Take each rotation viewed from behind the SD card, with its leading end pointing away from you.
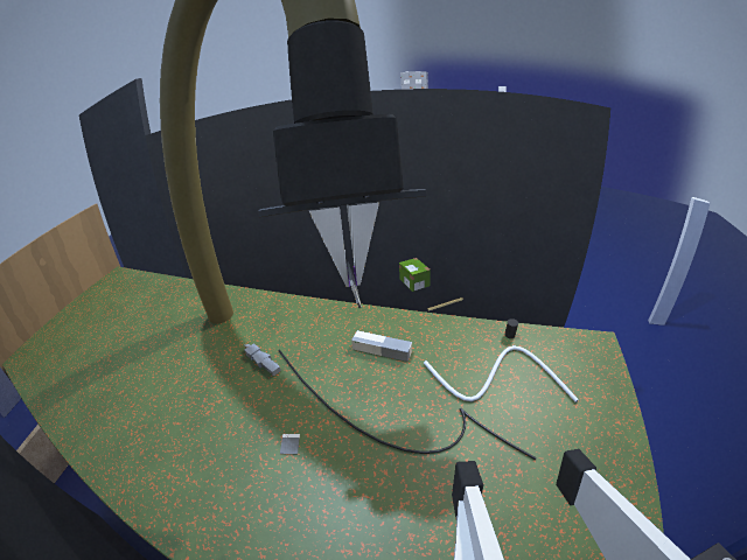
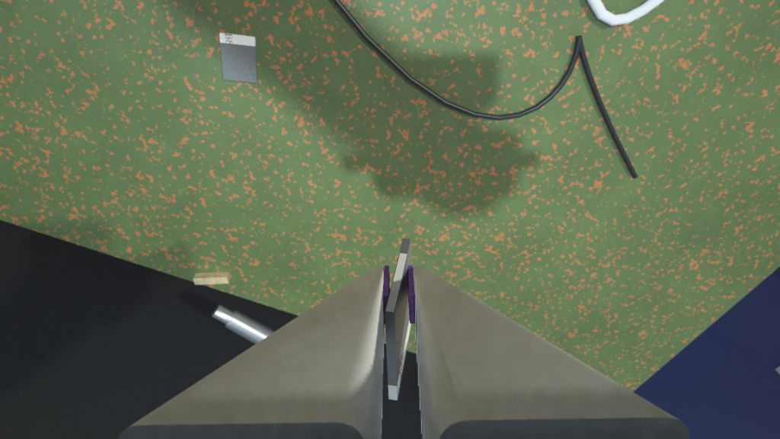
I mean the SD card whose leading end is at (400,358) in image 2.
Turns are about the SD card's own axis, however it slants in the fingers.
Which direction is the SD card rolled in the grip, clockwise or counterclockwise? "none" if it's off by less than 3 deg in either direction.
clockwise
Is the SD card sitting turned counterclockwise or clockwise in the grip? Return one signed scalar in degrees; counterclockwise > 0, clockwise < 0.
-10
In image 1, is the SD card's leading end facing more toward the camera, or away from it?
toward
